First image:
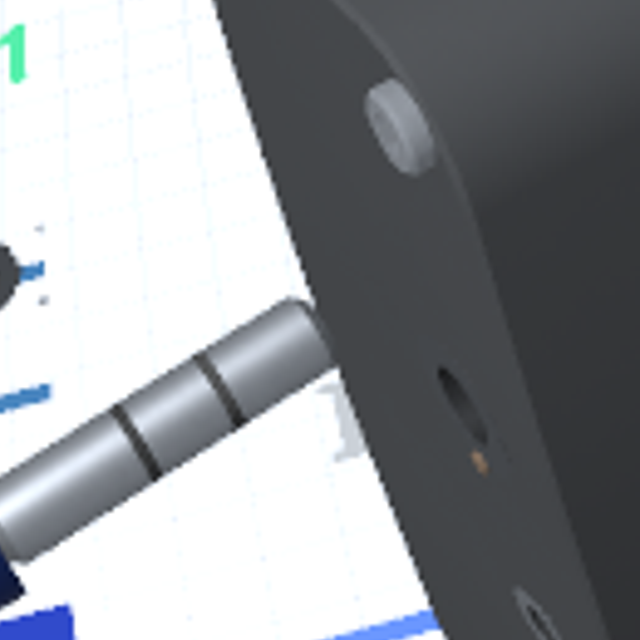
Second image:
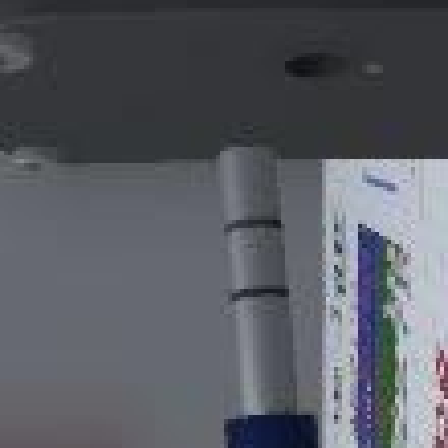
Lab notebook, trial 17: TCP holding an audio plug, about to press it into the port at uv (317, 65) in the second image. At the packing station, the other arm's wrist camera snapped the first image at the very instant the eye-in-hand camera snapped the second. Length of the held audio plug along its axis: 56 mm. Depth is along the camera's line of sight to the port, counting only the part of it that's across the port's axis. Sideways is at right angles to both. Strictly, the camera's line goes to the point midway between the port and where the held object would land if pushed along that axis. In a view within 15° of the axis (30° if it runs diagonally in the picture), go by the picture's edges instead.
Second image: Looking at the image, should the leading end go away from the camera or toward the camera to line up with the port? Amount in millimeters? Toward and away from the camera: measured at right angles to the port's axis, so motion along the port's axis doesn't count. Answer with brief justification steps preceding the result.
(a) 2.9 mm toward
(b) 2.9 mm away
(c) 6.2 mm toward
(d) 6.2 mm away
The second image: leading end at [244, 146], port at [317, 65]
The first image: leading end at [320, 326], port at [463, 405]
Let g be the gap along the axis, d the offset away from the second image's camera, and s the offset to the right in the second image
s ≈ -8.3 mm
In the second image it looks 8.4 mm out along the axis: 0.93 g + 0.38 d + 0.01 s = 8.4
In the first image it looks -10.4 mm across the axis (down is positive): -0.63 d + 0.78 s = -10.4
Solving: g = 6.6 mm, d = 6.2 mm
=> c
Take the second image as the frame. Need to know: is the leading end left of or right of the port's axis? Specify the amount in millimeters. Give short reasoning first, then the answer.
Leading end at [244, 146], port at [317, 65]
Gap along the axis ≈ 6.7 mm
Pushed straight in, it lands at [242, 90]
Its miss has a component of 76.4 px left
Scale that way ≈ 9.17 px/mm
Offset = 76.4 / 9.17 = 8.3 mm
=> Left, 8.3 mm
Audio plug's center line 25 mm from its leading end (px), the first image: [46, 499]
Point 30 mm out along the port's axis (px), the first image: [133, 604]
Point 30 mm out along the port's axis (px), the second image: [333, 344]
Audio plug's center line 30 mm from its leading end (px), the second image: [269, 418]
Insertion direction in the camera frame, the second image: [-0.02, -0.99, 0.15]
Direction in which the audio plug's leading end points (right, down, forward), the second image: [-0.07, -0.99, 0.15]
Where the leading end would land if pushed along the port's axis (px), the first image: [393, 285]
